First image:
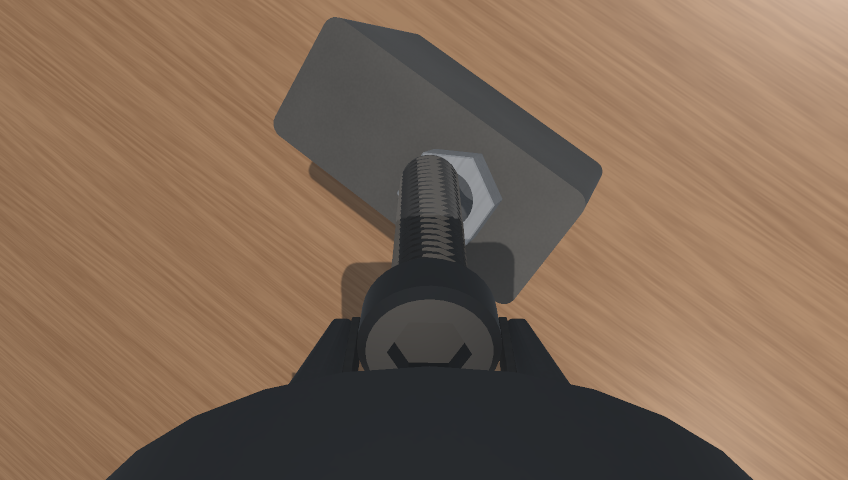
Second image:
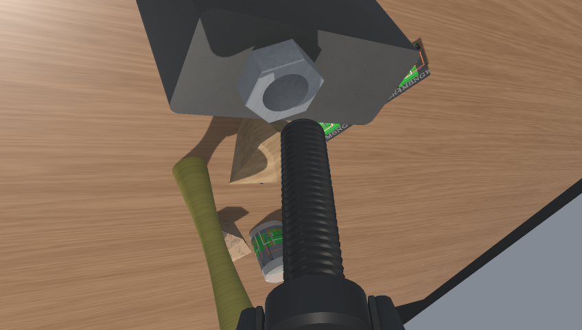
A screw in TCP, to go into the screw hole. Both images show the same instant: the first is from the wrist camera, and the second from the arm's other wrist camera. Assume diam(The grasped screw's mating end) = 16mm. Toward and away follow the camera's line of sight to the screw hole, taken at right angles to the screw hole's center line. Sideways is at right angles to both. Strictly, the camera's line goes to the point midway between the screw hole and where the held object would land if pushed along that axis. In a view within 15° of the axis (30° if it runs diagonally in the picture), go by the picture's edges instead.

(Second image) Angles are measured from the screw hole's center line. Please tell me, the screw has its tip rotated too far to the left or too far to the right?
Too far to the right.
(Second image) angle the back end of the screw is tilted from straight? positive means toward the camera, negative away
+18°
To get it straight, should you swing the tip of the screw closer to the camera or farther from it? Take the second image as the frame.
closer
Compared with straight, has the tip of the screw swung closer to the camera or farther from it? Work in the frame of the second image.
farther
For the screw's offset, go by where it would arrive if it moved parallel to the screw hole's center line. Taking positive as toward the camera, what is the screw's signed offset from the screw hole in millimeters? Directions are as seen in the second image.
-7 mm
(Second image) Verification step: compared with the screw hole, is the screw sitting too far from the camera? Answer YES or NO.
YES
